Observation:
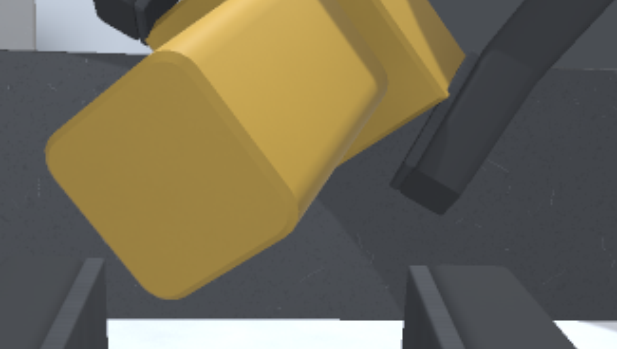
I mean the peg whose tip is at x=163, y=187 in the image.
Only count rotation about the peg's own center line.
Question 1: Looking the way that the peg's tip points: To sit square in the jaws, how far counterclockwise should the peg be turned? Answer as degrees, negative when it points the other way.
-26
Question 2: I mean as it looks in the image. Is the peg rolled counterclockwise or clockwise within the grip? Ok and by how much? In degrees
clockwise, 26°
